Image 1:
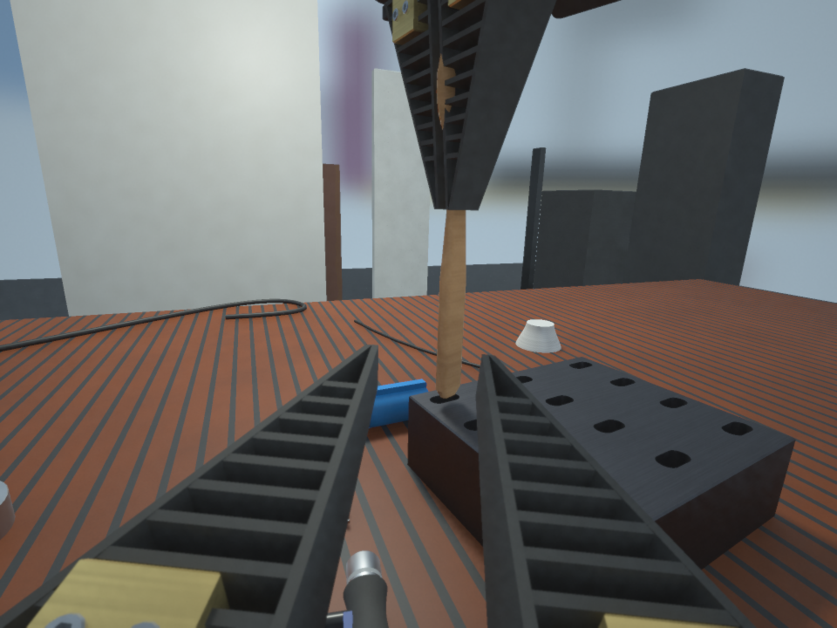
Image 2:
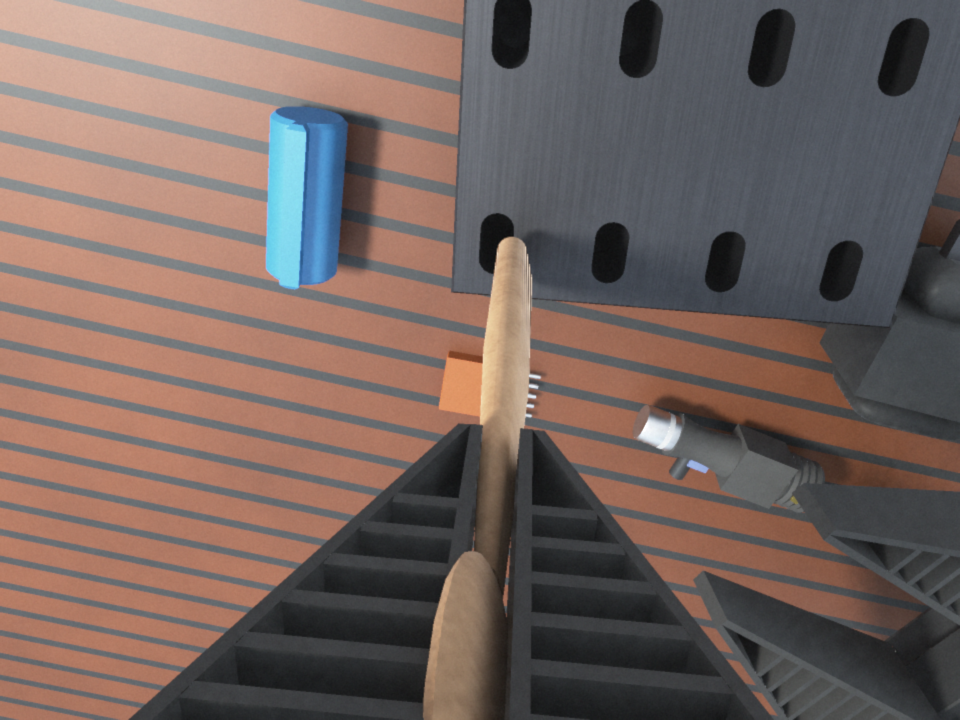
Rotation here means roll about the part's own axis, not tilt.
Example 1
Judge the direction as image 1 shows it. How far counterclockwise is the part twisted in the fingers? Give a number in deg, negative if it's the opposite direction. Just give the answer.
16
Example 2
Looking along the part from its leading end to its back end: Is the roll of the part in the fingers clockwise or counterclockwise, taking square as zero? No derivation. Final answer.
clockwise
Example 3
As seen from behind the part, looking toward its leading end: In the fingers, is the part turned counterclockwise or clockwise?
counterclockwise
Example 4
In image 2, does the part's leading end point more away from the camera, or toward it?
away
